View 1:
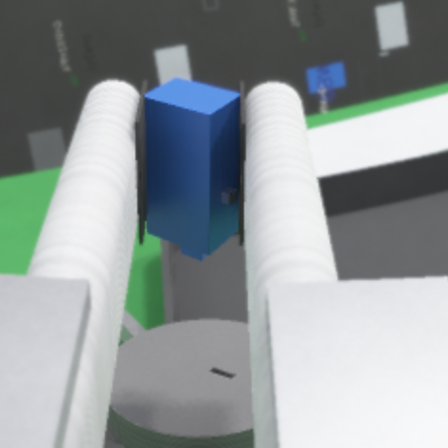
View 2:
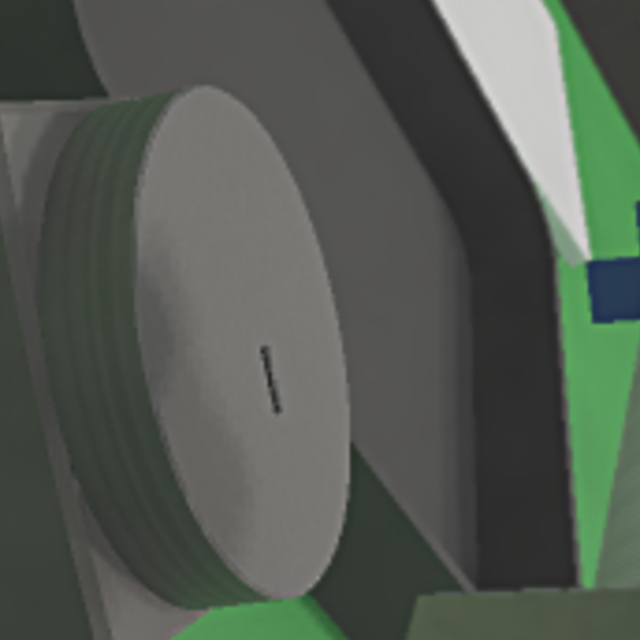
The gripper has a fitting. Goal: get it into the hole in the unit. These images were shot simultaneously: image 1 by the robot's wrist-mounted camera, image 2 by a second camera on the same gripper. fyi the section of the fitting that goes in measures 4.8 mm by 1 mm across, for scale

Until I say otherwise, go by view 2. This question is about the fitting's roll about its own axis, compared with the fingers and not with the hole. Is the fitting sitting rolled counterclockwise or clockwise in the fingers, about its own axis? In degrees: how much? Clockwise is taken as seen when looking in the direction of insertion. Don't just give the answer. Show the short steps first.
Across its tip, its midline runs from [586, 260] to [593, 323]
Square in the fingers, that would run from [582, 267] to [597, 316]
So it's rolled about 32° clockwise
Final answer: Clockwise, 32°

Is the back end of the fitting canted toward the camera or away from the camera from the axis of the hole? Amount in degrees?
Toward, 3°

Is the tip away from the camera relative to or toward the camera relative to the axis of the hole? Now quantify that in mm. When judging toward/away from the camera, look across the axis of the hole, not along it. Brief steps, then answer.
View 2: tip at [589, 292], hole at [271, 379]
View 1: tip at [192, 256], hole at [222, 372]
Let g be the gap along the axis, d the offset away from view 2's camera, and s the offset downward in view 2
s ≈ -2.4 mm
In view 2 it looks 24.7 mm out along the axis: 0.93 g + 0.38 d = 24.7
In view 1 it looks -4.4 mm across the axis (right is positive): 0.63 d + 0.78 s = -4.4
Solving: g = 28.2 mm, d = -4.0 mm
Final answer: Toward, 4.0 mm
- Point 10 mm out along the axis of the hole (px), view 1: [220, 332]
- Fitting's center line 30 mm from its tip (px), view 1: [192, 110]
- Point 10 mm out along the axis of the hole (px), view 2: [385, 360]
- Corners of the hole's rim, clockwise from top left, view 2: [261, 348], [267, 345], [281, 409], [275, 412]
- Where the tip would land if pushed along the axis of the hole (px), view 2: [247, 352]
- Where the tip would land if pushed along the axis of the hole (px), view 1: [200, 378]
